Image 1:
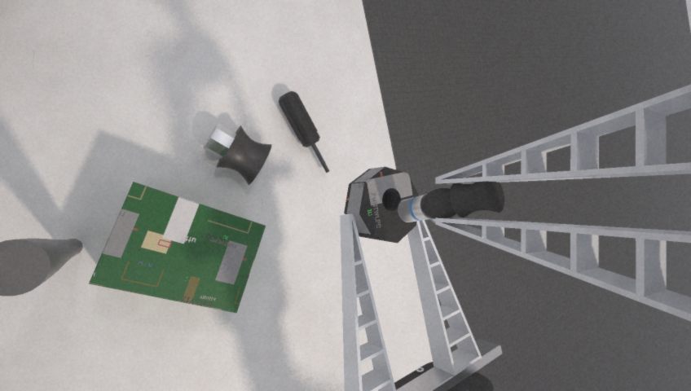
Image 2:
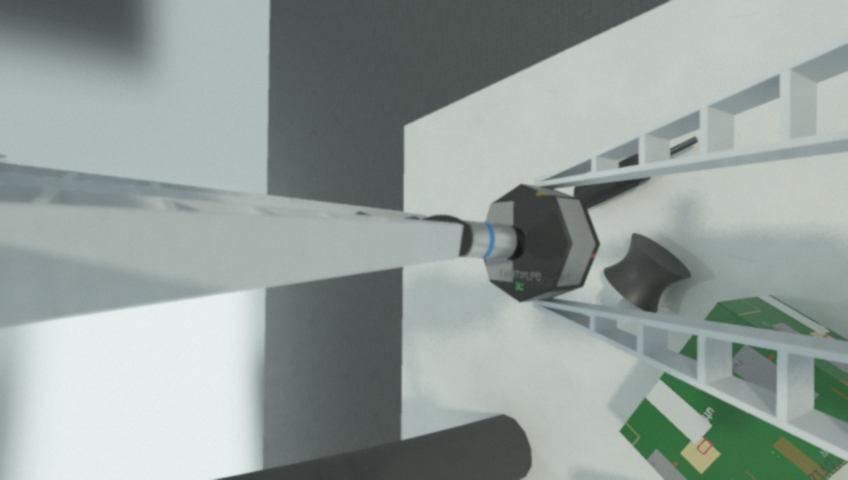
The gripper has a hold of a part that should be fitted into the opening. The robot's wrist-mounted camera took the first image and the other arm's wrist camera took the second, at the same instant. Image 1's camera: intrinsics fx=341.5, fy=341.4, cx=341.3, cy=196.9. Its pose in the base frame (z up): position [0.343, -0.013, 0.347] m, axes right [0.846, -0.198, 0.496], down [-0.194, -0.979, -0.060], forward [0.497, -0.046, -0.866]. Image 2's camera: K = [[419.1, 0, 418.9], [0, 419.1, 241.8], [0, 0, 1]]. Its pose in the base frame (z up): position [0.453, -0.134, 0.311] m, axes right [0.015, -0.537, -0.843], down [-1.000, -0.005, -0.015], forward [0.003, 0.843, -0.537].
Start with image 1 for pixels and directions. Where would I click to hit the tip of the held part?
(406, 211)
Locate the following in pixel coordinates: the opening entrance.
(391, 199)
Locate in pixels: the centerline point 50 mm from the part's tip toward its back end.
(494, 193)
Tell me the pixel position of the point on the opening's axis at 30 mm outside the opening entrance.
(433, 200)
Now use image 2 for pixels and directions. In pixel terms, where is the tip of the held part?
(505, 241)
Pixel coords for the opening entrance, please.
(512, 243)
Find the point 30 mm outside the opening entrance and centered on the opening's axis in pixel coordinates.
(445, 242)
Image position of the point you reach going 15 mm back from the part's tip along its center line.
(466, 238)
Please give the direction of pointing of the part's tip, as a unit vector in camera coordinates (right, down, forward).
[0.89, 0.05, 0.45]
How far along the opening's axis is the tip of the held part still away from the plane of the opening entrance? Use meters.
0.0097 m
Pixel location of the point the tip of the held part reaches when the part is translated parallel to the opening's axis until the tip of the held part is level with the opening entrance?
(525, 241)
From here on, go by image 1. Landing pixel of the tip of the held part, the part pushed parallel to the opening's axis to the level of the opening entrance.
(394, 210)
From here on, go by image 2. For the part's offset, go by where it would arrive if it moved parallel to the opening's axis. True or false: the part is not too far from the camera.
True
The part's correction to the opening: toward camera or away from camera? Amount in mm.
Away from camera, 5.8 mm.
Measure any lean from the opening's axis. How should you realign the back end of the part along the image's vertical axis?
Tilt it down
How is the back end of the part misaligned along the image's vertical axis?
Tilted up
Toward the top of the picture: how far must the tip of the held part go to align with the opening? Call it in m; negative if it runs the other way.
-0.0005
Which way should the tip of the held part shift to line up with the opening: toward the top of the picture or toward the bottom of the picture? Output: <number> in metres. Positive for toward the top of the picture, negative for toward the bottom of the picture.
-0.0005
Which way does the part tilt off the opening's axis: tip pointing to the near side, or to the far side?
Near side
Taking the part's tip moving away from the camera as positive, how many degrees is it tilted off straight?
-9°
